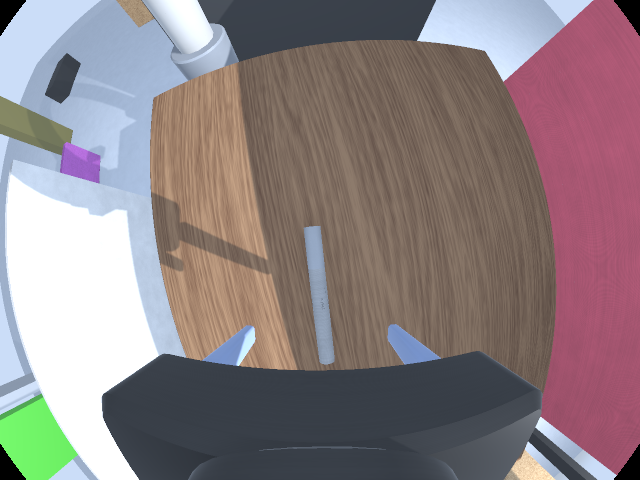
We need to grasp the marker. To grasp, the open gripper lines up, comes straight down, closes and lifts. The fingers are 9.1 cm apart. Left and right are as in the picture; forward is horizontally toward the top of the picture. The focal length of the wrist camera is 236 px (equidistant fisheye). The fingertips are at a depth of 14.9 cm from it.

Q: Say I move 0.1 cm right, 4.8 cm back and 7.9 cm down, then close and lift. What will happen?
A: It's held firmly, and lifts cleanly.
